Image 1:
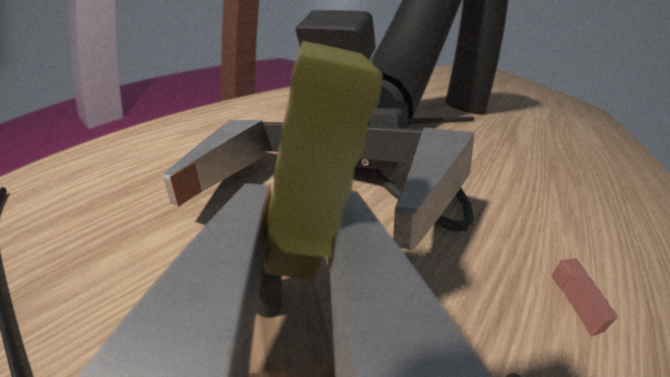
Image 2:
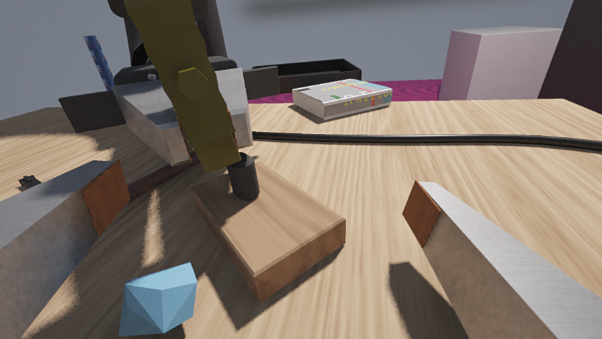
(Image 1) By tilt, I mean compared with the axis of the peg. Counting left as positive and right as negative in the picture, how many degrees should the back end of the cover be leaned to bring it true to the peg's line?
7°
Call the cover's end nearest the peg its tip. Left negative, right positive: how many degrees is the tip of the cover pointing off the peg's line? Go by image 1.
-7°
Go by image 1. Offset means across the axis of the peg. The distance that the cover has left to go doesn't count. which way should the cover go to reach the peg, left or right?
left
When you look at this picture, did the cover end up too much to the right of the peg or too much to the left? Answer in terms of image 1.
right
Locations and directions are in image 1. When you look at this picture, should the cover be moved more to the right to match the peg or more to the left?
left
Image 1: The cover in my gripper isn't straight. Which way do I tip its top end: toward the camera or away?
Away from the camera.
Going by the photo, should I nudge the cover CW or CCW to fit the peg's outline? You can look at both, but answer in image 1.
Nudge it 9° CCW.
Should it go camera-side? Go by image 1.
Yes.
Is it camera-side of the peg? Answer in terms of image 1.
No.
